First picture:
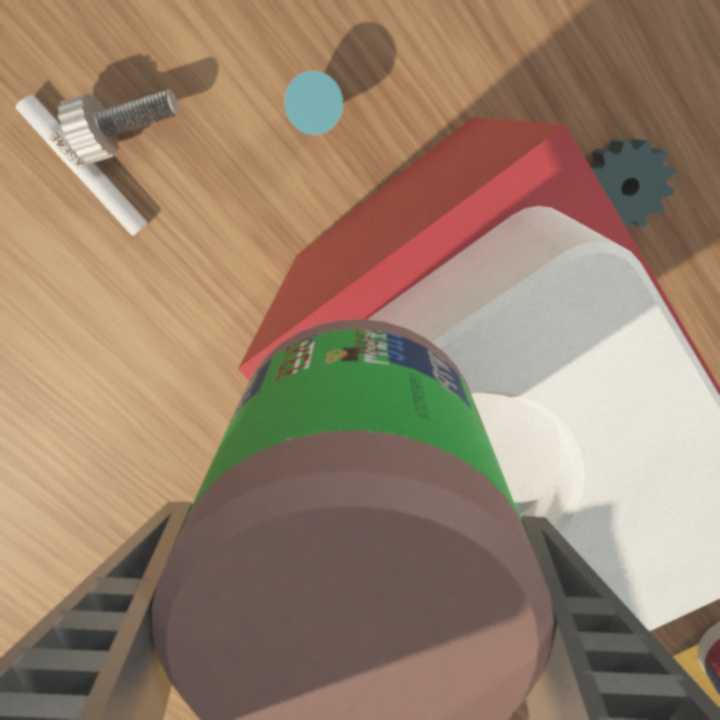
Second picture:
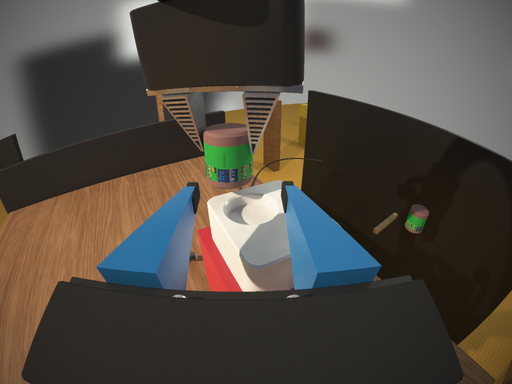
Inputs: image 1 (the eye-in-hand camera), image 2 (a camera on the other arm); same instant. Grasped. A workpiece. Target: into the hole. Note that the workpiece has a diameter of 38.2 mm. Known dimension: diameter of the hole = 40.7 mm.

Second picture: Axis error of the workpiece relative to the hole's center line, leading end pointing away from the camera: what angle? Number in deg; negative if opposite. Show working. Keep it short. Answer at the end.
If it were straight, the workpiece would be seen about 62° from end-on
It's seen about 64° from end-on
Its tail end leans 64 - 62 = 2° away from the camera, so its leading end points towards the camera
Final answer: -2
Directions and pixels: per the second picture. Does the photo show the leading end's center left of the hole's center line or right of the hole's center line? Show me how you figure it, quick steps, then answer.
Leading end at (229, 179), hole at (251, 207)
Gap along the axis ≈ 11.6 mm
Pushed straight in, it lands at (230, 191)
Its miss has a component of 19.9 px left
Scale that way ≈ 1.23 px/mm
Offset = 19.9 / 1.23 = 16.2 mm
Final answer: left
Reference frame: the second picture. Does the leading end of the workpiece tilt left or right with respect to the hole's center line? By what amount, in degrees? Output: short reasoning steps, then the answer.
Leading end at (229, 179)
30 mm back along its center line: (228, 145)
If it were straight, that would be at (227, 145)
The difference has a component of 0.7 px right
At about 1.28 px/mm, that's 0.7 / 1.28 = 0.5 mm
Its tail end leans asin(0.5 / 30) = 1° that way, so its leading end points left
Final answer: 1° left
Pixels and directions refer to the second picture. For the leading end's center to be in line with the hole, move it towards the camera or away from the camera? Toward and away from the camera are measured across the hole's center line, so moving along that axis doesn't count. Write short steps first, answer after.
The second picture: leading end at (229, 179), hole at (251, 207)
The first picture: leading end at (357, 425), hole at (472, 488)
Let g be the gap along the axis, d the offset away from the second picture's camera, and s the offset to the right in the second picture
s ≈ -16.2 mm
In the second picture it looks 23.7 mm out along the axis: 0.82 g + 0.57 d + 0.03 s = 23.7
In the first picture it looks -13.7 mm out along the axis: 0.62 g - 0.79 d + 0.02 s = -13.7
Solving: g = 11.5 mm, d = 25.9 mm
Final answer: towards
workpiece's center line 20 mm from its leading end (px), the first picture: (355, 500)
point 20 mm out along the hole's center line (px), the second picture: (250, 184)
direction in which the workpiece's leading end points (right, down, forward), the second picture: [0.00, 0.87, 0.50]
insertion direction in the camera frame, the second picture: [0.01, 0.85, 0.52]
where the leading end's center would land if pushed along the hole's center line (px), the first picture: (359, 392)
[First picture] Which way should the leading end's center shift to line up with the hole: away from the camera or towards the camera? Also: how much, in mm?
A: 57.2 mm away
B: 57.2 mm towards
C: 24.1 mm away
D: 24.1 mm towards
C
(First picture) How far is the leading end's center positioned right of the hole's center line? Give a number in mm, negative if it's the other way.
-18.8
